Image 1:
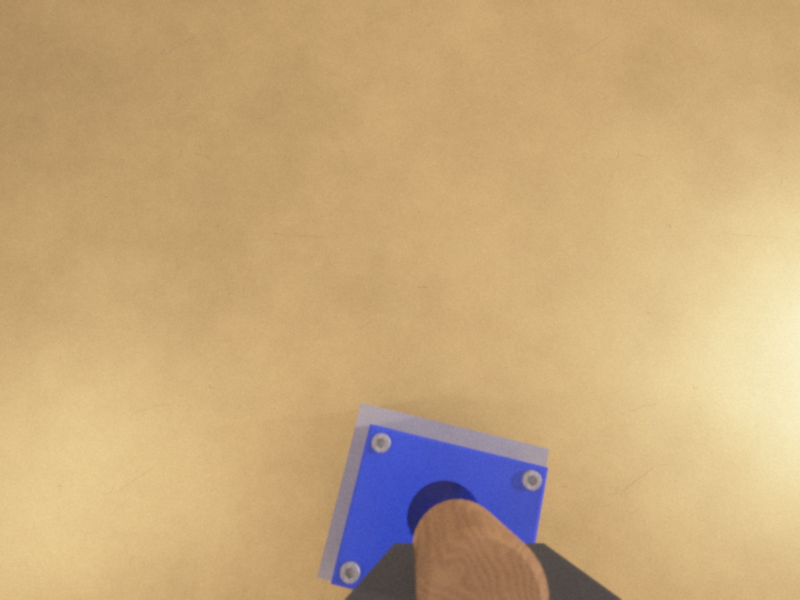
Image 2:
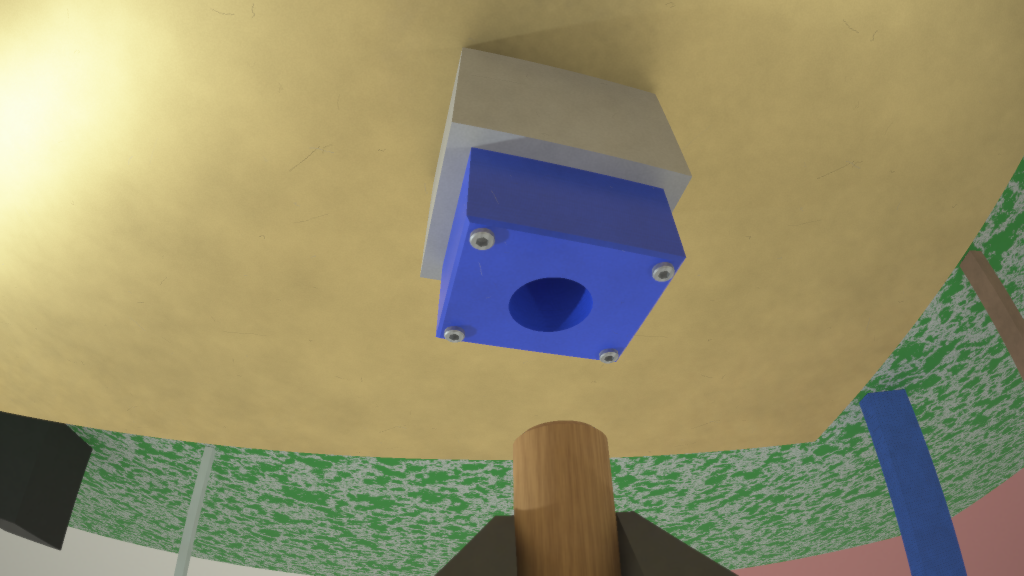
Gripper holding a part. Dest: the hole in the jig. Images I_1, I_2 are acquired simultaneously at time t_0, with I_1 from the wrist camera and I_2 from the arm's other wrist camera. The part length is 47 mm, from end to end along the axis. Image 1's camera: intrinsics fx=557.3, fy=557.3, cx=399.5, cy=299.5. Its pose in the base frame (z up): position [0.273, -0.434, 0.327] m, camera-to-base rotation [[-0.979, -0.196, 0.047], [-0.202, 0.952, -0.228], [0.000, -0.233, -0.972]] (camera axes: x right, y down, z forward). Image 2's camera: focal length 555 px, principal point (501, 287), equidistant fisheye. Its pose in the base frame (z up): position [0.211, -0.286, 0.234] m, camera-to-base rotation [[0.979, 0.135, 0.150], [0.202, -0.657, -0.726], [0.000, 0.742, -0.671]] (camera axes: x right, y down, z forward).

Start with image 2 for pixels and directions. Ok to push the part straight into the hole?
Yes. It's lined up and straight, so push it straight in.
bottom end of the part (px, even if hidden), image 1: (458, 547)
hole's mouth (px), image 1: (444, 520)
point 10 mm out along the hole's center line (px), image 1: (446, 524)
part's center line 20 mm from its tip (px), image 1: (466, 564)
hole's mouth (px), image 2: (550, 306)
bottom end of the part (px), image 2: (559, 438)
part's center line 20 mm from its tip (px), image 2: (564, 511)
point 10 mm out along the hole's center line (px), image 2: (552, 332)
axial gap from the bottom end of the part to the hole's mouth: 44.9 mm
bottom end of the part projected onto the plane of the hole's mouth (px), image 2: (550, 305)
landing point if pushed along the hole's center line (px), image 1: (444, 521)
